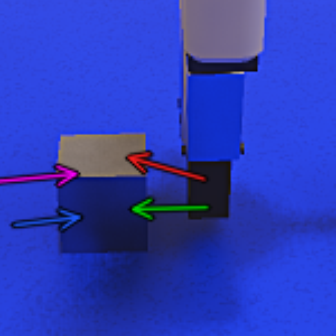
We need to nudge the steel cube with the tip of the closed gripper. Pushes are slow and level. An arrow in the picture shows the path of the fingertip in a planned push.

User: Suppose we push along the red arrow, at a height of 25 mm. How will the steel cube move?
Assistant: It slides, and turns counterclockwise by about 25° (seen from above).
